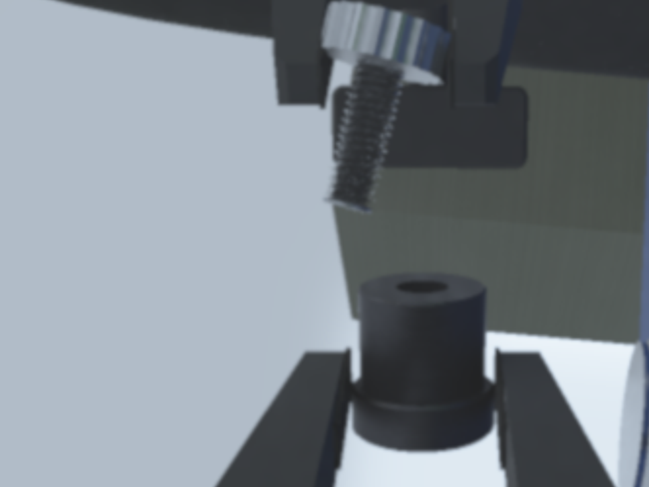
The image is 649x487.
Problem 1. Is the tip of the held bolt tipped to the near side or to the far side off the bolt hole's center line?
near side
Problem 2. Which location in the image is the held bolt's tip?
(346, 207)
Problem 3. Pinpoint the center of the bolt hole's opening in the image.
(422, 286)
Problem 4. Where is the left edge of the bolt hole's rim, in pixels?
(395, 287)
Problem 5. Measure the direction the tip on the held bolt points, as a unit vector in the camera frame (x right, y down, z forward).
[-0.25, 0.96, 0.11]
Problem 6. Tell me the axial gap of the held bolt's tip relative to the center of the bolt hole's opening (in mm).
13.4 mm
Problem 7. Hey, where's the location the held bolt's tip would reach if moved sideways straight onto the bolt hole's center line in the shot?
(421, 202)
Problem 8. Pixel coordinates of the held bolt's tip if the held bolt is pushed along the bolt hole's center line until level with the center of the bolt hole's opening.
(349, 293)
